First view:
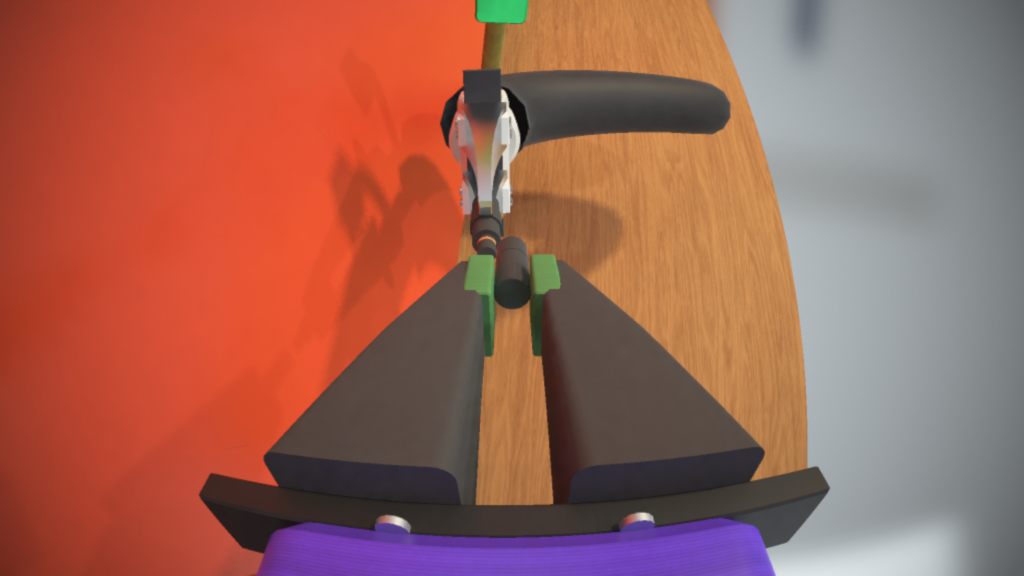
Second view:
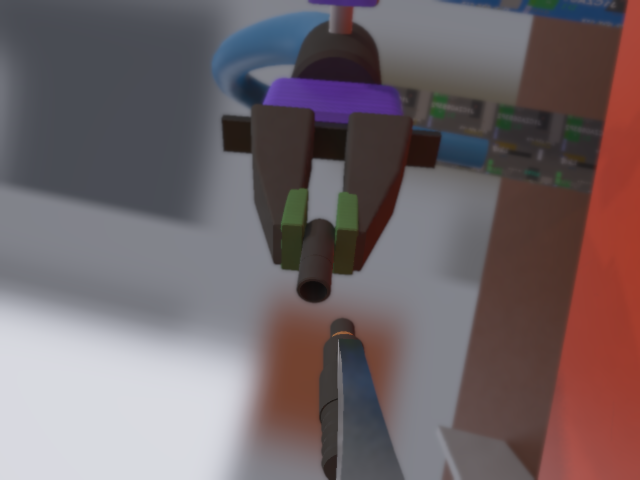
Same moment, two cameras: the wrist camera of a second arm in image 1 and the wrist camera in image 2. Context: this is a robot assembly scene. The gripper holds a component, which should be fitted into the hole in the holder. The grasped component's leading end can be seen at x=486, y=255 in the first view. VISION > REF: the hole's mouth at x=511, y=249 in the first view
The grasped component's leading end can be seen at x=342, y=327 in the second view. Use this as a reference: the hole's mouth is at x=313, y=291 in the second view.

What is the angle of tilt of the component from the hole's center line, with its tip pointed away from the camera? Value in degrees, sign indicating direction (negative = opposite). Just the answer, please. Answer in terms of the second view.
7
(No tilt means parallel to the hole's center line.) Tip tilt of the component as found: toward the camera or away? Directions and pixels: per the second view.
As found, the tip is tilted 7° away from the camera.
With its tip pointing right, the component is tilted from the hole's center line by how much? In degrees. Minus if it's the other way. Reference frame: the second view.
-3
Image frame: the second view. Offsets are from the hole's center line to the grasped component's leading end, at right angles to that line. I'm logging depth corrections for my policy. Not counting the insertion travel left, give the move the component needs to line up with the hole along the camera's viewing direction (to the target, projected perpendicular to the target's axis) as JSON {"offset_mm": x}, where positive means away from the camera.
{"offset_mm": -5.9}
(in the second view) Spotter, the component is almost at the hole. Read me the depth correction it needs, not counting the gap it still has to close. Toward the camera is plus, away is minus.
+5.9 mm
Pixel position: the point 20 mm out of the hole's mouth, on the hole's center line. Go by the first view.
x=511, y=230
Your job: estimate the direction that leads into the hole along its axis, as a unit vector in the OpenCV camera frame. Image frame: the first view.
[0.00, 0.48, -0.88]
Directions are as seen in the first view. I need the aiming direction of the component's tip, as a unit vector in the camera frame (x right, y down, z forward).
[0.06, 0.58, -0.81]
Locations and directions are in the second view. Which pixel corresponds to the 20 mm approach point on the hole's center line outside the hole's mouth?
x=308, y=339
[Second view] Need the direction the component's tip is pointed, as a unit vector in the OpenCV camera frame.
[0.00, -0.50, 0.87]
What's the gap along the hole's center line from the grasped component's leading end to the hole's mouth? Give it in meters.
0.0085 m
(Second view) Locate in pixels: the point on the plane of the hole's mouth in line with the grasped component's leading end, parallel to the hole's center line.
x=343, y=307
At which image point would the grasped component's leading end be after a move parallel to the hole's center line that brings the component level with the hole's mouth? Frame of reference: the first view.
x=485, y=264
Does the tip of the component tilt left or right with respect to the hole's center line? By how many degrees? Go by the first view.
4 deg right
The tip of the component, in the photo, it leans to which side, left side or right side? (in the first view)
right
